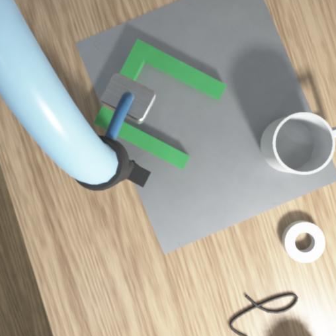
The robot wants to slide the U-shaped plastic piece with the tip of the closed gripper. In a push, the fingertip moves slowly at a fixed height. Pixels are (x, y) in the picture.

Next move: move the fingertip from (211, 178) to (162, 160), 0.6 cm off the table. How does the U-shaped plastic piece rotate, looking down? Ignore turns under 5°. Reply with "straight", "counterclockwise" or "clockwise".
clockwise
